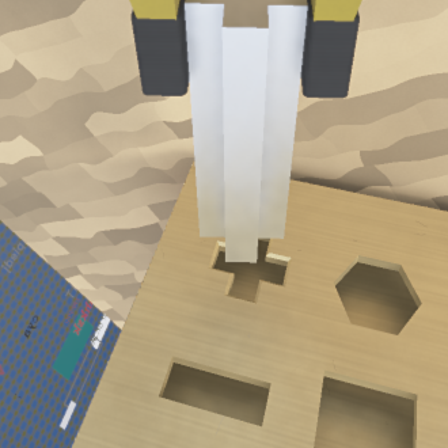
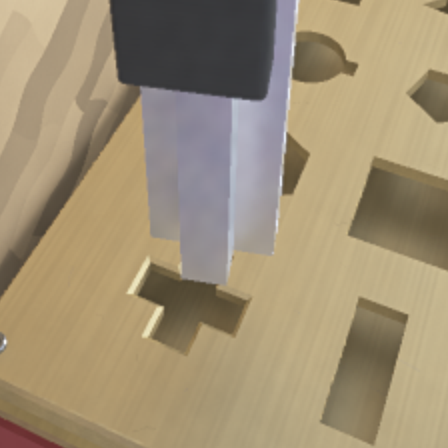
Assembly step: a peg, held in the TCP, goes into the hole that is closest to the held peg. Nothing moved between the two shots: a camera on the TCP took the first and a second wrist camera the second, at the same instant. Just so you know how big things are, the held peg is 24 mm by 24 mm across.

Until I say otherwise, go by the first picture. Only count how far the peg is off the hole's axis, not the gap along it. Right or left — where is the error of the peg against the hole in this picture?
Left
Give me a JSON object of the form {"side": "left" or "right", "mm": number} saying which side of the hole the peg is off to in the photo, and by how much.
{"side": "left", "mm": 2.6}
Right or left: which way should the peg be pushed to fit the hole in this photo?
It should be pushed to the right.
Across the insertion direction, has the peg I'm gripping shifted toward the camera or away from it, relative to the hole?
It has shifted toward the camera.
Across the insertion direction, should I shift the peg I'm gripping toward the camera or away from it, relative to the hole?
I should shift it away from the camera.
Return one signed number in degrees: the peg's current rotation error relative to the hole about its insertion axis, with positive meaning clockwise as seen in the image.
-13
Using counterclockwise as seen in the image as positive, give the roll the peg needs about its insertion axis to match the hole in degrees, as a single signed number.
-13
